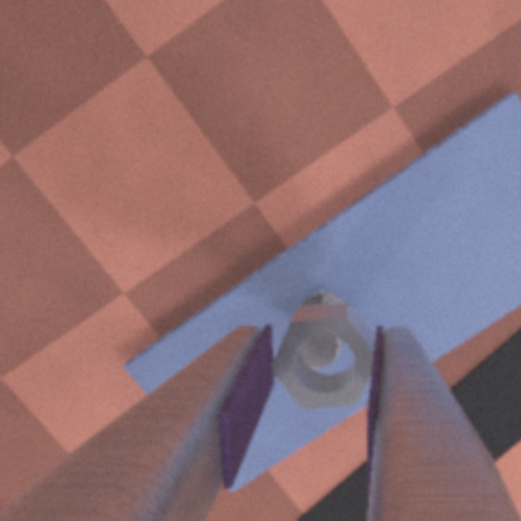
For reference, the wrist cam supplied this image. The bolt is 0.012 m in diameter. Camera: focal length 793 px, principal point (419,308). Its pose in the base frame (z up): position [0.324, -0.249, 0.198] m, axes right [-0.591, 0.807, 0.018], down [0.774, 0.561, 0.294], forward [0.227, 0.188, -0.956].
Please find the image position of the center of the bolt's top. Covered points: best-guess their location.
(313,345)
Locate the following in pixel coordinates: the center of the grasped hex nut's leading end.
(328,346)
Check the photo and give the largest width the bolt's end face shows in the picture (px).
52 px
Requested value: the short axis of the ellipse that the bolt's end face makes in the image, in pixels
48 px
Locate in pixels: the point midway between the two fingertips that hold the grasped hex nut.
(325,354)
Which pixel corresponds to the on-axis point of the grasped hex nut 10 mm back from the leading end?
(324,363)
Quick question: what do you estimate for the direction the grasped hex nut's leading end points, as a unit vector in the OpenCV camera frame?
[-0.01, -0.30, 0.95]
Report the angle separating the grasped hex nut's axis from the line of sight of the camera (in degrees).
21°
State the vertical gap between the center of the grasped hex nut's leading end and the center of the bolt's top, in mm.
6.2 mm
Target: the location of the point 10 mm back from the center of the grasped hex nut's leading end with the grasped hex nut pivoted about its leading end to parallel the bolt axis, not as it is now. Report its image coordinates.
(324,363)
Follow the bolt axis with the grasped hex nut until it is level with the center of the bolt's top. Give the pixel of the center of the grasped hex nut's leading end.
(331,337)
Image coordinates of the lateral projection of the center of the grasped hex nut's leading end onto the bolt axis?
(310,355)
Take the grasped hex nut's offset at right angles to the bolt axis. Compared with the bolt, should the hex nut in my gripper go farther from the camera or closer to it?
It should go farther from the camera.
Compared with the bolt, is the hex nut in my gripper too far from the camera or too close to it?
It's too close to the camera.
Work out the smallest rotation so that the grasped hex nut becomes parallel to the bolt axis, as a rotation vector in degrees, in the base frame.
[0, 0, 0]
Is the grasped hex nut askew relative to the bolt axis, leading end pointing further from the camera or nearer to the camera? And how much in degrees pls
0°
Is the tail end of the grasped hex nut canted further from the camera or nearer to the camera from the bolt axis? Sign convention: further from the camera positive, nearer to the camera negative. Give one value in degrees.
0
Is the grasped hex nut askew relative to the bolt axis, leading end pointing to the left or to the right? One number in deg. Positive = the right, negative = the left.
0
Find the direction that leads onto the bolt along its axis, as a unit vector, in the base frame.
[0.00, 0.00, -1.00]
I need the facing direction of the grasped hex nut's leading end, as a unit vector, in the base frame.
[-0.01, 0.00, -1.00]
